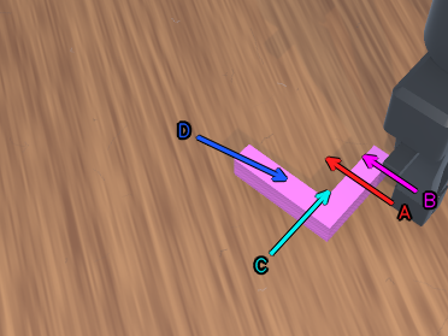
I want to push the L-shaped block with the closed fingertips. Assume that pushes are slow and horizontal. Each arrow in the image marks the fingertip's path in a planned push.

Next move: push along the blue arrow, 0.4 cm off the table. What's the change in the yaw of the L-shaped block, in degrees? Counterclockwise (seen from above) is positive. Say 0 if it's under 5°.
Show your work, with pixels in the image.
The push goes from [198, 137] to [284, 178].
In the image, it goes mostly right.
The center of mass is at [315, 189].
The push's line passes through the center of mass.
Pushing right, through the center of mass, slides it with almost no turn.
Answer: 0
